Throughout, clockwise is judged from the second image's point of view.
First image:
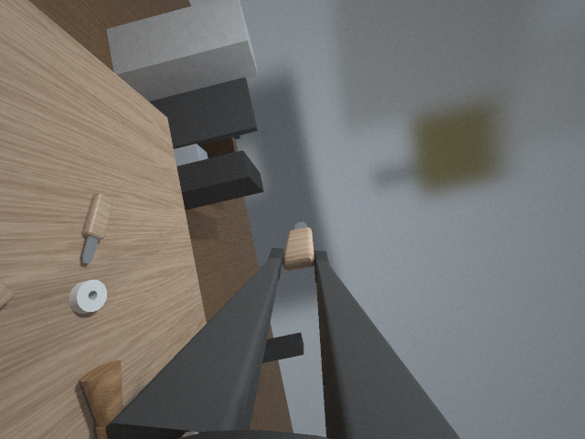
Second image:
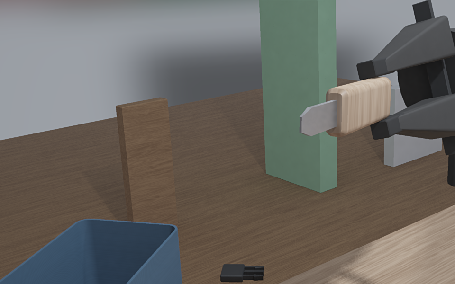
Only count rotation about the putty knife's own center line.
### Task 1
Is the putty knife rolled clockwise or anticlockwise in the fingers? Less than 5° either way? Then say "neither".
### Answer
clockwise
